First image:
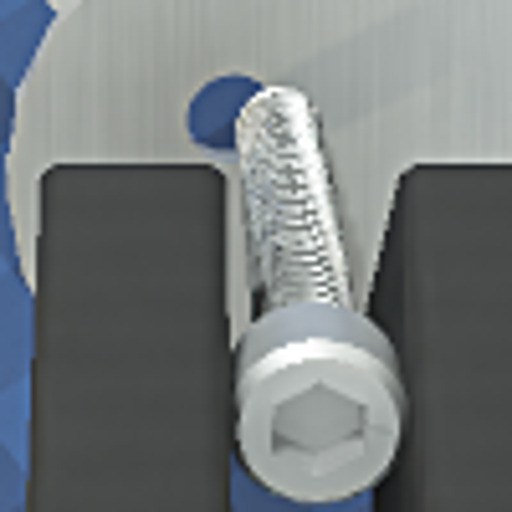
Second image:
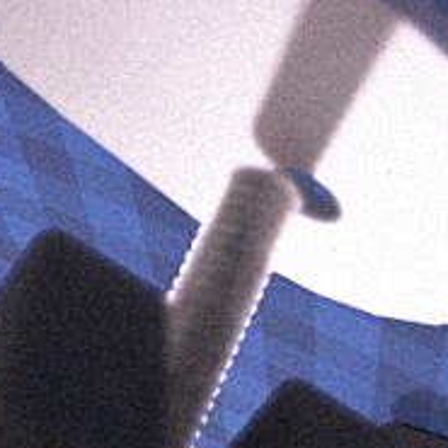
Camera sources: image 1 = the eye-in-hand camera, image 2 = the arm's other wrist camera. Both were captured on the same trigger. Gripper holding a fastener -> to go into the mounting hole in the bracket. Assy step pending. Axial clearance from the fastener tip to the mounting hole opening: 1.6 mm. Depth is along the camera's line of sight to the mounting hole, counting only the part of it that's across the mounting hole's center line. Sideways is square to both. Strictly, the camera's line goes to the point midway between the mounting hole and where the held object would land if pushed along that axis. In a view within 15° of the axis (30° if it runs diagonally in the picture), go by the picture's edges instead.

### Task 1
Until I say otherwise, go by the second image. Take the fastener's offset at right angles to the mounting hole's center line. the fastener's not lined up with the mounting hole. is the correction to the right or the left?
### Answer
to the right

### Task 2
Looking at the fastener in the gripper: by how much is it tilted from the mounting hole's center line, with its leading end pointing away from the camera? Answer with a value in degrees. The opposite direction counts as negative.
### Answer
2

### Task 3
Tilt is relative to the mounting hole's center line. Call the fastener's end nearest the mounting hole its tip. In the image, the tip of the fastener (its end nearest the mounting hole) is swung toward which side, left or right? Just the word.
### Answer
left

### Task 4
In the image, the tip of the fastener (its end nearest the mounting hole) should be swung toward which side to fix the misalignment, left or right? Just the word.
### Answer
right

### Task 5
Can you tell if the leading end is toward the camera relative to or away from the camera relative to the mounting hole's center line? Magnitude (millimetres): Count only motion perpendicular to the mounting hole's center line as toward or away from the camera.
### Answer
toward, 0.8 mm
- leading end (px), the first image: (279, 125)
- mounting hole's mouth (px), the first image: (232, 119)
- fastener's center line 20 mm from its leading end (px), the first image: (296, 253)
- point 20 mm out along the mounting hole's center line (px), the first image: (280, 221)
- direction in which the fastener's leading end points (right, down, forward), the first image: [0.00, -0.26, 0.97]
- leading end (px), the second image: (265, 186)
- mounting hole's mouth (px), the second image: (306, 196)
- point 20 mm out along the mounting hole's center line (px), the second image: (171, 406)
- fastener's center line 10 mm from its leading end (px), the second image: (215, 295)
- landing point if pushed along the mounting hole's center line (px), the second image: (275, 170)
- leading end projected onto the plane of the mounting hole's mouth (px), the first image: (275, 118)
